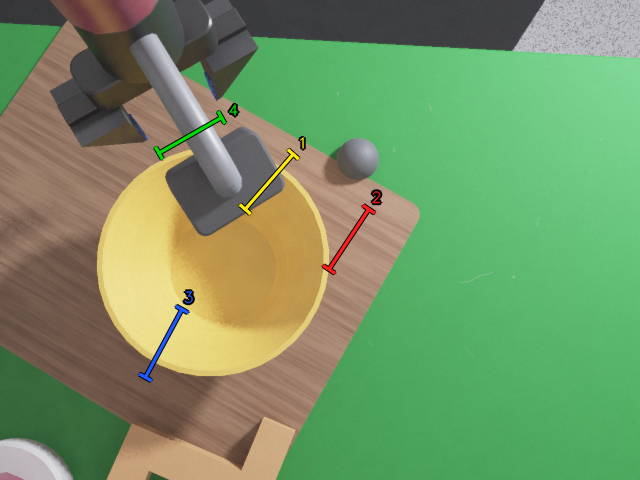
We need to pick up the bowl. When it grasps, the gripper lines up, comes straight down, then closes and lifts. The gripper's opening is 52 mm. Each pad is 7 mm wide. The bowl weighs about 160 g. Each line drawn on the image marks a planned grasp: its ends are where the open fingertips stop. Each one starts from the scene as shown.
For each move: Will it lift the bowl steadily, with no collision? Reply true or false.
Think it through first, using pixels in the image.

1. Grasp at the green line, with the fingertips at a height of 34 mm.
Open fingertips: (159, 153) and (221, 117)
Way in: clear.
Between the pads: nothing. They close 11 mm to the side of it.
Answer: false

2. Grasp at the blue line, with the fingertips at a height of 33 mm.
Open fingertips: (145, 377) and (182, 309)
Way in: clear.
The fingers overlap it by 24 mm from their tips.
Width at the pads: 19 mm
Once gripped, the pads press on it about 20° from head-on.
Weight: about 160 g
Center of mass: (219, 264), 68 mm horizontally from the middle of where it's gripped
That's more twist than the pads can resist.
Answer: false
